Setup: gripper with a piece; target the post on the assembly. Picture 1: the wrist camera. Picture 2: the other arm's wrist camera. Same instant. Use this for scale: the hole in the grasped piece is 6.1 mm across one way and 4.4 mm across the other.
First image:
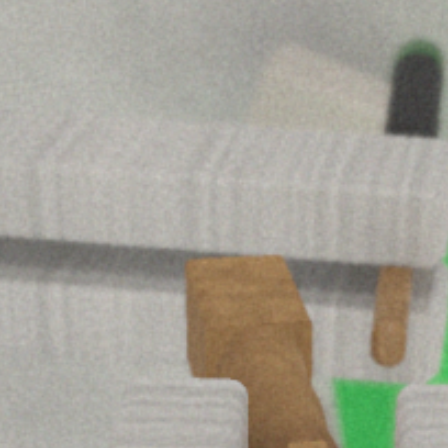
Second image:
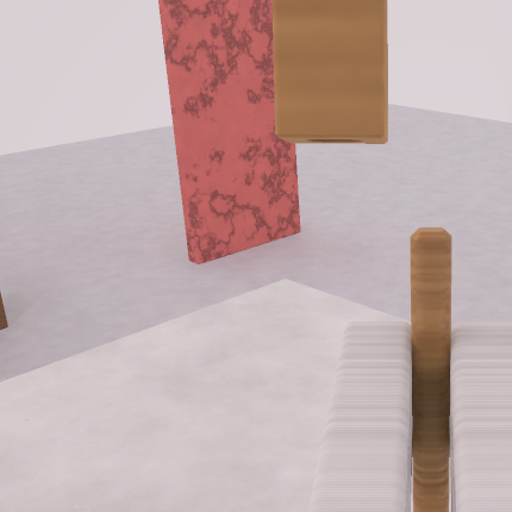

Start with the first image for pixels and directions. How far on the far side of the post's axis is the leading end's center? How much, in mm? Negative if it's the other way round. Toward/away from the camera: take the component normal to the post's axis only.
-8.0
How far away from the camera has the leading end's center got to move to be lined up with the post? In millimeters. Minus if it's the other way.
8.0
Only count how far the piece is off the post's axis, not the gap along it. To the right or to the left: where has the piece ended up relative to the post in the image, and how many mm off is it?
To the left, 16.4 mm
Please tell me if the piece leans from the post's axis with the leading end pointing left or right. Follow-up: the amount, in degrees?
15.8° left
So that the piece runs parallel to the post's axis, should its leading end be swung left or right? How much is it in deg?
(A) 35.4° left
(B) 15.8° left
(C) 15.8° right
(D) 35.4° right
C
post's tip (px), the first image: (387, 348)
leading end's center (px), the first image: (234, 309)
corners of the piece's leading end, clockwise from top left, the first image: (184, 258), (283, 252), (282, 357), (187, 364)
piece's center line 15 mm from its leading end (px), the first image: (259, 378)
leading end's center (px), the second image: (334, 140)
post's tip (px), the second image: (431, 229)
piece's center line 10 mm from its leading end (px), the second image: (333, 45)
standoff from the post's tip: 14.9 mm
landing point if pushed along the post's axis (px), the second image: (340, 268)
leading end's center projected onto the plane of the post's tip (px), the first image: (253, 251)
